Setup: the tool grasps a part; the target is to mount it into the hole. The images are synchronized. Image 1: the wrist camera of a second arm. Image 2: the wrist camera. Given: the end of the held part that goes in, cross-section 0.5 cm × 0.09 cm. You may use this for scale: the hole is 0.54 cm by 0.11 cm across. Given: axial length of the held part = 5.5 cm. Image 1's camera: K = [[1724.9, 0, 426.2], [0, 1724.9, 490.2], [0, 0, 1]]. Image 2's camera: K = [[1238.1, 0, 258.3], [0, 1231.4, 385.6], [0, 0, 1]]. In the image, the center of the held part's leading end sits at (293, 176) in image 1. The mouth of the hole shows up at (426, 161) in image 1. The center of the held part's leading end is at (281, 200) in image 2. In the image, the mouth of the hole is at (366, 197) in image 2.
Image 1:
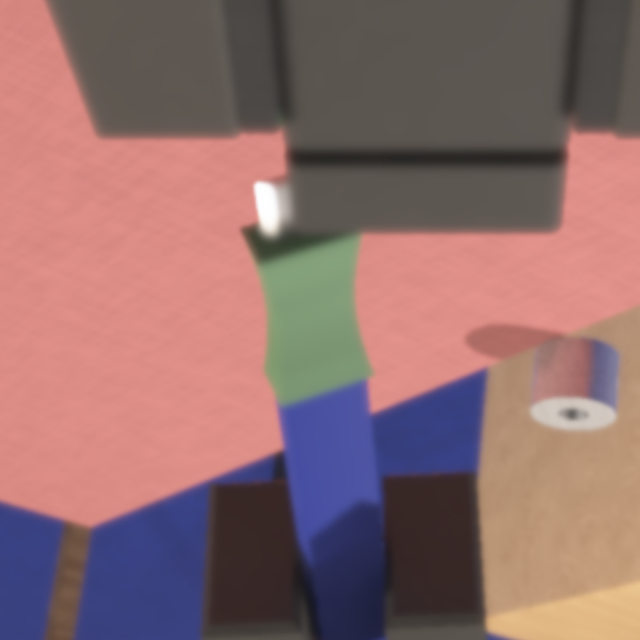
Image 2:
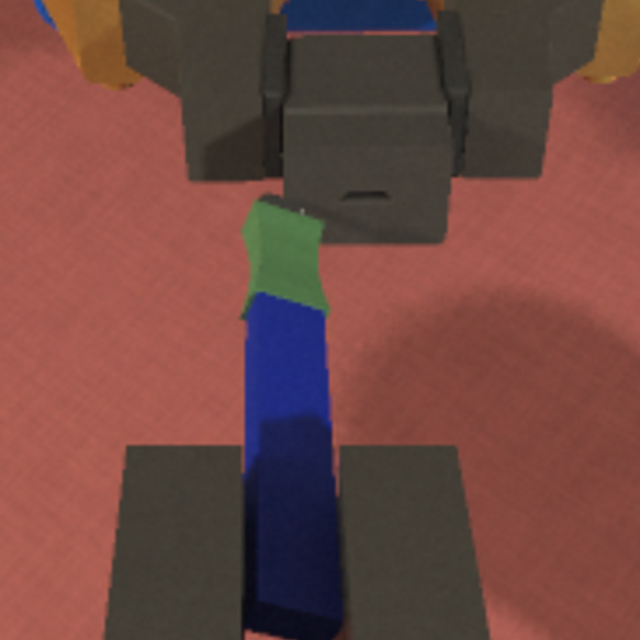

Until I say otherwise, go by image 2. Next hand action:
Swing the part's back end 2 deg left and 4 deg away from the camera, pivoting on its tip. Twist it 22 deg counterclockwise, as seen from its back end. Shift the part 9 mm right. Then slide it straight in.
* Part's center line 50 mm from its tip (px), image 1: (348, 602)
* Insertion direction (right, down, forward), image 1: [0.00, -0.56, -0.83]
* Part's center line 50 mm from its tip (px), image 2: (291, 571)
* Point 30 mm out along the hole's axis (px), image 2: (376, 402)
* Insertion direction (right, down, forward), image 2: [0.03, -0.70, 0.71]
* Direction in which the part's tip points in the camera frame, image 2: [0.00, -0.65, 0.76]
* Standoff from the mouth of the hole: 1 mm
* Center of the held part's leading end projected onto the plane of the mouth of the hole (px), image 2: (282, 194)
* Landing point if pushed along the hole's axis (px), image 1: (292, 166)
